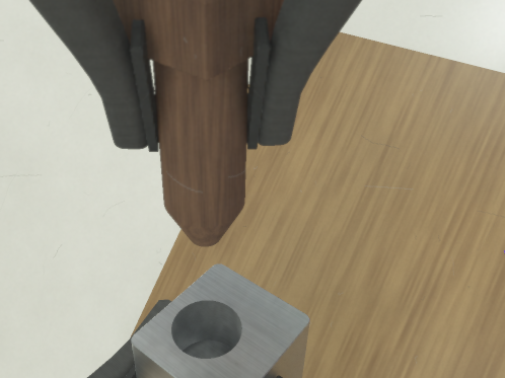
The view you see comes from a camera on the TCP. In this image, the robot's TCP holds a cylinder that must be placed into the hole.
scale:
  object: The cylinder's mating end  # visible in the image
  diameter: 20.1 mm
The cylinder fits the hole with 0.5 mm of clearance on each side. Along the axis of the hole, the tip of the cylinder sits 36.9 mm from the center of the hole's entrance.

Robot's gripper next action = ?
It's lined up and straight, so guide it straight in.
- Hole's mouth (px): x=206, y=327
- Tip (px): x=205, y=235
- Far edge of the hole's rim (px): x=206, y=300
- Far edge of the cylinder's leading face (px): x=205, y=225
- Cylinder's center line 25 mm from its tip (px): x=203, y=156
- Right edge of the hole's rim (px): x=242, y=326
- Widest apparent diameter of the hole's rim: 71 px
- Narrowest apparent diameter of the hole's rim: 58 px
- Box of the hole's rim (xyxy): [171, 300, 242, 358]
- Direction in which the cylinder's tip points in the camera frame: [0.00, 0.83, 0.56]
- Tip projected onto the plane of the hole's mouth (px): x=207, y=328
